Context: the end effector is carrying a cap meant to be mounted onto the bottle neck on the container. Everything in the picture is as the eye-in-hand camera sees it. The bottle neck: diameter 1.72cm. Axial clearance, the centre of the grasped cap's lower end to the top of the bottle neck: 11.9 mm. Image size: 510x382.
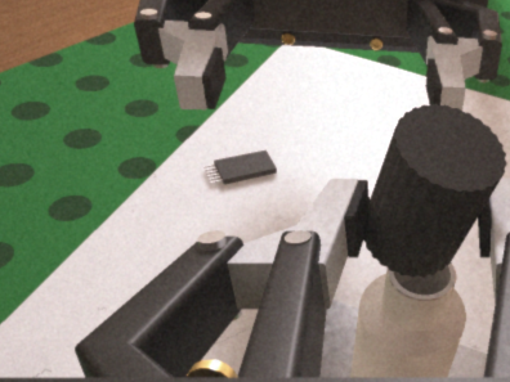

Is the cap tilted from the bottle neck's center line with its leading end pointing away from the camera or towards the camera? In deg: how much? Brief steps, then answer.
If it were straight, the cap would be seen about 44° from end-on
It's seen about 39° from end-on
Its top leans 44 - 39 = 5° towards the camera, so its leading end points away from the camera
Final answer: away, 5 deg

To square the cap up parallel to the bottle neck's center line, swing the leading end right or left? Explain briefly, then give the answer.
Leading end at (410, 234)
30 mm back along its center line: (451, 146)
If it were straight, that would be at (430, 129)
The difference has a component of 24.3 px right
At about 5.2 px/mm, that's 24.3 / 5.2 = 4.7 mm
Its top leans asin(4.7 / 30) = 9° that way, so its leading end points left
Final answer: right
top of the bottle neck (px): (422, 271)
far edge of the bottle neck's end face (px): (427, 246)
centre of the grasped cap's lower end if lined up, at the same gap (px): (429, 238)
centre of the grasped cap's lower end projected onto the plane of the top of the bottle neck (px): (403, 268)
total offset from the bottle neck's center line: 4.7 mm
